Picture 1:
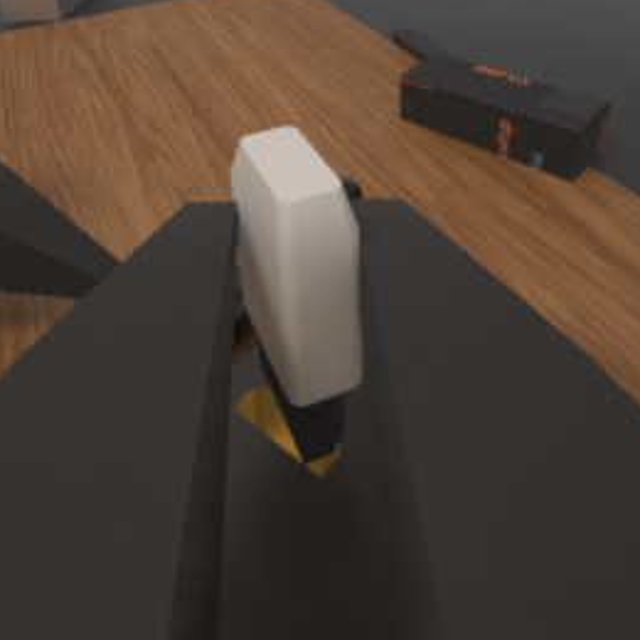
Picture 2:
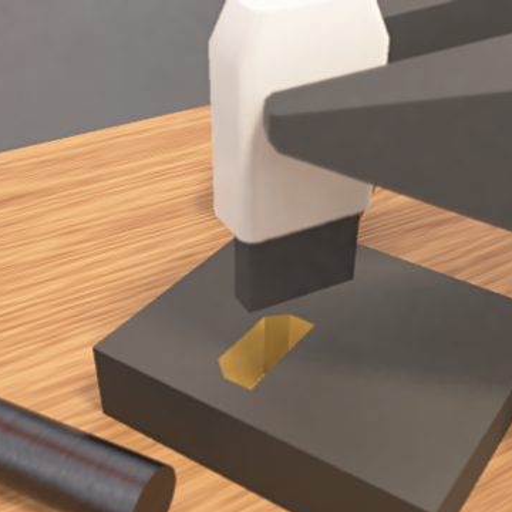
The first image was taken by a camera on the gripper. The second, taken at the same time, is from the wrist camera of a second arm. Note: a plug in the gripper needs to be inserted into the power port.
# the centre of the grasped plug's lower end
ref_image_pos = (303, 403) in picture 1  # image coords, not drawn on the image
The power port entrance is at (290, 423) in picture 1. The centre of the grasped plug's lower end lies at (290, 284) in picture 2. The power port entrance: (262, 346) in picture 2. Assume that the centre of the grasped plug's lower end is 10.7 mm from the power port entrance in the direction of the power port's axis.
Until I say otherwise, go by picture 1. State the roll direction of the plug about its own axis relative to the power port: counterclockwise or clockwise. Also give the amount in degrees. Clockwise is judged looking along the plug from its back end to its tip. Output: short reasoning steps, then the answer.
Across its tip, its midline runs from (280, 411) to (326, 394)
Matched to the power port, that would run from (287, 420) to (319, 386)
So it's rolled about 28° clockwise
Final answer: Clockwise, 28 deg
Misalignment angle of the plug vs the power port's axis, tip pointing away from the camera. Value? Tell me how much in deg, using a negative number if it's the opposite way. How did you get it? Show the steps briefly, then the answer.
If it were straight, the plug would be seen about 39° from end-on
It's seen about 39° from end-on
Its back end leans 39 - 39 = 0°
Final answer: 0
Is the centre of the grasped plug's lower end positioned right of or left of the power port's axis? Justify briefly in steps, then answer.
Tip at (303, 403), power port at (290, 423)
Gap along the axis ≈ 10.7 mm
Pushed straight in, it lands at (306, 448)
Its miss has a component of 14.0 px right
Scale that way ≈ 5.9 px/mm
Offset = 14.0 / 5.9 = 2.4 mm
Final answer: Right
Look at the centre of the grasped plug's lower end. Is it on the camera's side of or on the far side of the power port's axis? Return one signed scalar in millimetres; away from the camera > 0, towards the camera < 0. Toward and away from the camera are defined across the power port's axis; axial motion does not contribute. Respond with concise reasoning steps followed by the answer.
Picture 1: tip at (303, 403), power port at (290, 423)
Picture 2: tip at (290, 284), power port at (262, 346)
Let g be the gap along the axis, d the offset away from picture 1's camera, and s the offset to the right in picture 1
s ≈ 2.4 mm
In picture 1 it looks 2.7 mm out along the axis: 0.61 g + 0.79 d - 0.01 s = 2.7
In picture 2 it looks 10.2 mm out along the axis: 0.76 g - 0.12 d + 0.64 s = 10.2
Solving: g = 10.6 mm, d = -4.8 mm
Final answer: -4.8
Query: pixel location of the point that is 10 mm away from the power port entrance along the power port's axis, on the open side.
(287, 381)
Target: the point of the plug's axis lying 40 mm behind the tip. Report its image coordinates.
(290, 195)
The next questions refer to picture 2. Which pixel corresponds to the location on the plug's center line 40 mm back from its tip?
(299, 37)
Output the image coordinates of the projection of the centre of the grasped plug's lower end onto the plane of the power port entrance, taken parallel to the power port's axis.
(288, 334)
